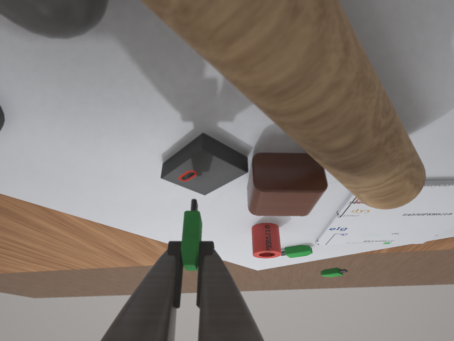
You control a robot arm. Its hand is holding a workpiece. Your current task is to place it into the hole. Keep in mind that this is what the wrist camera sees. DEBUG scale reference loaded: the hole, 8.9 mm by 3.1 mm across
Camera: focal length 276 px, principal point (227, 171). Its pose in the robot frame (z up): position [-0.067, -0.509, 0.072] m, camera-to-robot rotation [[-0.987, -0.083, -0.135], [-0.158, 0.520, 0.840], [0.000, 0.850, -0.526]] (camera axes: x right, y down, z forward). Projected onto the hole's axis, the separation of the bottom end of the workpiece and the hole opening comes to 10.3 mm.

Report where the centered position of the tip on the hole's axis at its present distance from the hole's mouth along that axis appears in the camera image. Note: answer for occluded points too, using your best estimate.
(186, 196)
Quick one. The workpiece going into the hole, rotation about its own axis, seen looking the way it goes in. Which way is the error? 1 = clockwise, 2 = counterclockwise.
2
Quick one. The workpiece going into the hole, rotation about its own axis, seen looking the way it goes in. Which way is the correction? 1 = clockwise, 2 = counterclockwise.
1
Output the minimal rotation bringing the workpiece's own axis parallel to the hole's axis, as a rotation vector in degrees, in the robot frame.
[0, 0, 0]
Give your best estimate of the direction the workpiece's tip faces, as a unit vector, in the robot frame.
[0.00, 0.00, -1.00]
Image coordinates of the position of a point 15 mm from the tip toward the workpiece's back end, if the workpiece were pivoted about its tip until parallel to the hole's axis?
(192, 234)
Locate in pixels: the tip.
(194, 202)
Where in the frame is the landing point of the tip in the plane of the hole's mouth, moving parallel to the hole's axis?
(196, 182)
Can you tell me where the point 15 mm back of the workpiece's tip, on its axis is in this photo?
(192, 234)
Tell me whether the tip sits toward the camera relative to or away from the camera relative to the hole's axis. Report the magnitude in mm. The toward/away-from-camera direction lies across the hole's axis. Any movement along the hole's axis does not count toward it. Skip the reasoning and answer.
5 mm away
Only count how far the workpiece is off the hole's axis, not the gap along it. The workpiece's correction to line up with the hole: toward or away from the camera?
Toward
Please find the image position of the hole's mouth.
(187, 176)
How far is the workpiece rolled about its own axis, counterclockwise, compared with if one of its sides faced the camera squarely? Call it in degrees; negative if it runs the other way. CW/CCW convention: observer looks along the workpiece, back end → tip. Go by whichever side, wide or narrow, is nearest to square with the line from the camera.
7
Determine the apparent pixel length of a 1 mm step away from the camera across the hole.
1.1
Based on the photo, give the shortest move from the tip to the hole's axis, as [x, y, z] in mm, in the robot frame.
[4.0, -5.4, 0.0]
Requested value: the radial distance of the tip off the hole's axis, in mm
7
